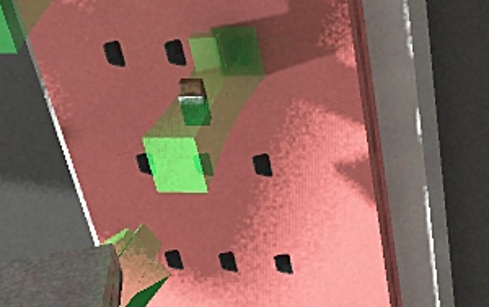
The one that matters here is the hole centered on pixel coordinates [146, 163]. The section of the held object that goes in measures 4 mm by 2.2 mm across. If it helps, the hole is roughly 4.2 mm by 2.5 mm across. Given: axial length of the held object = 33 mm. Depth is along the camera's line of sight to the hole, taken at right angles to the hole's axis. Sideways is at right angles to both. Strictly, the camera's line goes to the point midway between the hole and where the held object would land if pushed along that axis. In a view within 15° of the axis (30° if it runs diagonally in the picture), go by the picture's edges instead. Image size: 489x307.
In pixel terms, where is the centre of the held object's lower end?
[147, 236]
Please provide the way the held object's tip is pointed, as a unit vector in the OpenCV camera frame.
[0.22, -0.48, 0.85]
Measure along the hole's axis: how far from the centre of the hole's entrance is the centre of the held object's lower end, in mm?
27.2 mm
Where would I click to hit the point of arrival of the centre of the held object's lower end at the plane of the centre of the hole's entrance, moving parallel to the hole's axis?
[209, 121]
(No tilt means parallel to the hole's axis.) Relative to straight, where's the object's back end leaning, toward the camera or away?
It's leaning toward the camera.
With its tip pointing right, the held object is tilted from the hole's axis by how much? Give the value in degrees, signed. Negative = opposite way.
3
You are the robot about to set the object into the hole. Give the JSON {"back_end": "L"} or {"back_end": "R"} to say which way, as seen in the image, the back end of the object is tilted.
{"back_end": "L"}
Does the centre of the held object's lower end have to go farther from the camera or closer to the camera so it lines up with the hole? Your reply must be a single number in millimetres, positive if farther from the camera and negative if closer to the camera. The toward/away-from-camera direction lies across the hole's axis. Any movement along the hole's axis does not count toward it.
14.1
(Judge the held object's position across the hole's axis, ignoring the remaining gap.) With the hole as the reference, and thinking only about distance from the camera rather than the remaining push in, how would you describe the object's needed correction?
Further from the camera
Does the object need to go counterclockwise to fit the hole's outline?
No
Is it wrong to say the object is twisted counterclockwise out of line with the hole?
No
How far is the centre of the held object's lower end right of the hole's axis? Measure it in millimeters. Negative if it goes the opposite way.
5.4
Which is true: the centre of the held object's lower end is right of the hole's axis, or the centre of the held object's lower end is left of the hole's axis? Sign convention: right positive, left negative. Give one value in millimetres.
5.4
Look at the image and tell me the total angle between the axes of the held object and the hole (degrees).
6 degrees
